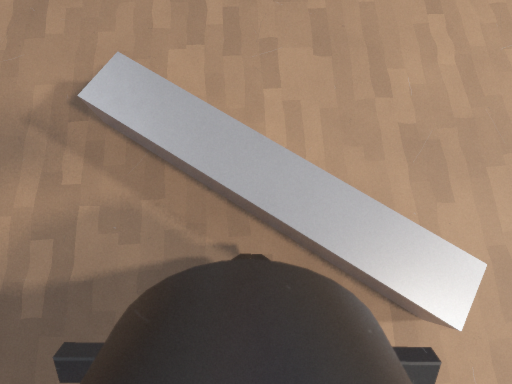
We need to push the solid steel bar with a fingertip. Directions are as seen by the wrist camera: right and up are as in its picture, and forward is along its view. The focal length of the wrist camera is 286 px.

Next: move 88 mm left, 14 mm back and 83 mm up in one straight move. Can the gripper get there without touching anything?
Yes.

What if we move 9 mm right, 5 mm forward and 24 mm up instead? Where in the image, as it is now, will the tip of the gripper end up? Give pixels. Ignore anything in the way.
[268, 207]
